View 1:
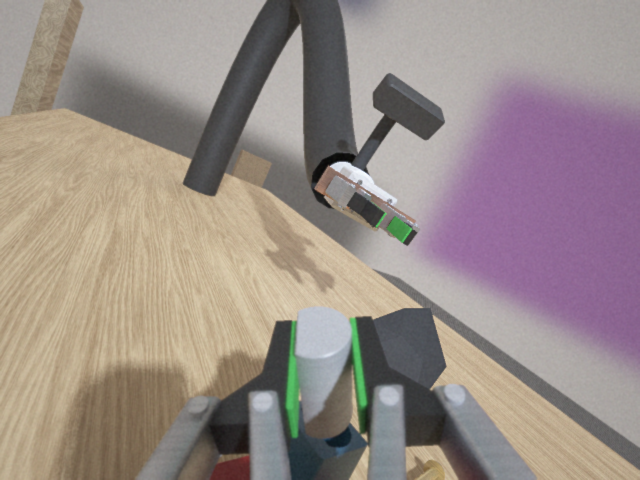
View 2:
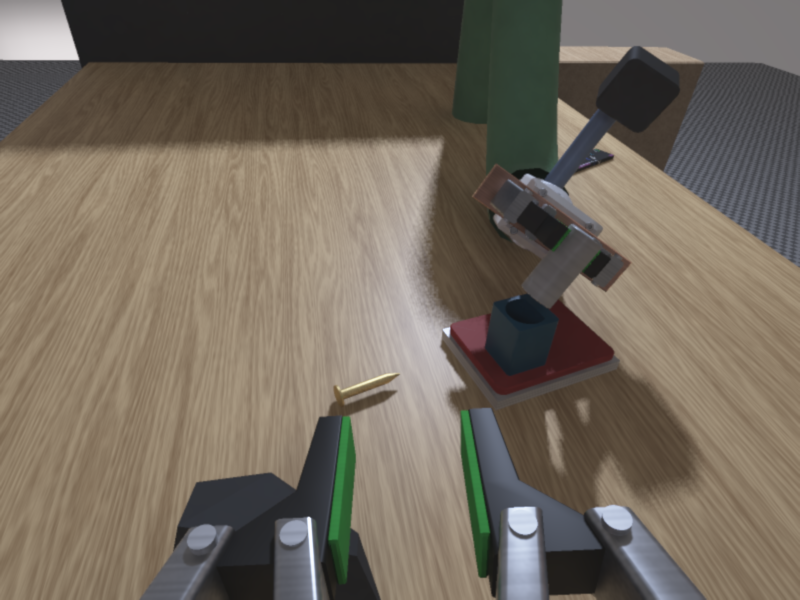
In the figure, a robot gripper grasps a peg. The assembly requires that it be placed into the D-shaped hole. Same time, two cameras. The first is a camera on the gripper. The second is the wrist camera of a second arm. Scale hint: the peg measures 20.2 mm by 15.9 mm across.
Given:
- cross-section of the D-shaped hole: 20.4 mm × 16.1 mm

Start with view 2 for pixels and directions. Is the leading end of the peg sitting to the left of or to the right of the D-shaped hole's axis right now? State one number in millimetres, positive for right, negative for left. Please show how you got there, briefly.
Tip at (537, 297), D-shaped hole at (525, 311)
Gap along the axis ≈ 7.0 mm
Pushed straight in, it lands at (534, 308)
Its miss has a component of 7.9 px right
Scale that way ≈ 2.03 px/mm
Offset = 7.9 / 2.03 = 3.9 mm
Final answer: 3.9

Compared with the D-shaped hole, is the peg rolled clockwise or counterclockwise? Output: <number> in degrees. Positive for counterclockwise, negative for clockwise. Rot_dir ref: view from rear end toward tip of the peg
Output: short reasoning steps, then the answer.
Across its tip, its midline runs from (524, 288) to (549, 306)
Matched to the D-shaped hole, that would run from (528, 293) to (545, 301)
So it's rolled about 35° clockwise
Final answer: -35

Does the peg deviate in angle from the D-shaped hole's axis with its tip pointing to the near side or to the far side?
Near side

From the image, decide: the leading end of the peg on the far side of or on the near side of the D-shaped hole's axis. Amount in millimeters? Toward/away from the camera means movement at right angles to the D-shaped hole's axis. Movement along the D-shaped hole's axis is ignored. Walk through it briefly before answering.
View 2: tip at (537, 297), D-shaped hole at (525, 311)
View 1: tip at (323, 409), D-shaped hole at (325, 424)
Let g be the gap along the axis, d the offset away from view 2's camera, and s the offset to the right in view 2
s ≈ 3.9 mm
In view 2 it looks 8.0 mm out along the axis: 0.8 g + 0.6 d - 0.01 s = 8.0
In view 1 it looks 3.4 mm out along the axis: 0.84 g - 0.52 d - 0.13 s = 3.4
Solving: g = 7.1 mm, d = 3.9 mm
Final answer: 3.9 mm to the far side

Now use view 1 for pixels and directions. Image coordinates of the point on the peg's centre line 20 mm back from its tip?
(319, 371)

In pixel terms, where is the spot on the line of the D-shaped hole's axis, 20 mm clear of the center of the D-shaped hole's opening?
(349, 377)

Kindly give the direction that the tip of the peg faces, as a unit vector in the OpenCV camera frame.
[0.06, 0.85, 0.52]

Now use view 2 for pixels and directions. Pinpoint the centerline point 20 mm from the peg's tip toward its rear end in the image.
(563, 266)

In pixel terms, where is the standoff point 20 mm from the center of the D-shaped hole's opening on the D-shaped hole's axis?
(533, 278)

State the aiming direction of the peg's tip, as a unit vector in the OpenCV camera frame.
[-0.56, 0.77, 0.30]

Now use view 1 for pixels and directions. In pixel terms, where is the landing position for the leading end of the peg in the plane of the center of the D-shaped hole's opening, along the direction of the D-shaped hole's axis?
(314, 426)

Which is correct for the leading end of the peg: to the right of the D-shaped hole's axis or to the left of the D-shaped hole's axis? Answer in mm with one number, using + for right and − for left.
-2.9

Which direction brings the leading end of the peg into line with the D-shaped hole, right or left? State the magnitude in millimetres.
2.9 mm right

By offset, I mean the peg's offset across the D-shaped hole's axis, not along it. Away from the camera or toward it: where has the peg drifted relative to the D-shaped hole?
Toward it

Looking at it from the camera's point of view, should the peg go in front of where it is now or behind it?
behind

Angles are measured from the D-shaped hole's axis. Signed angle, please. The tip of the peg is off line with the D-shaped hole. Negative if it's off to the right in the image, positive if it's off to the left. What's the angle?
-18°

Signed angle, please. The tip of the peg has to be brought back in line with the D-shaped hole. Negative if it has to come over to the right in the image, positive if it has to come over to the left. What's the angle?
18°
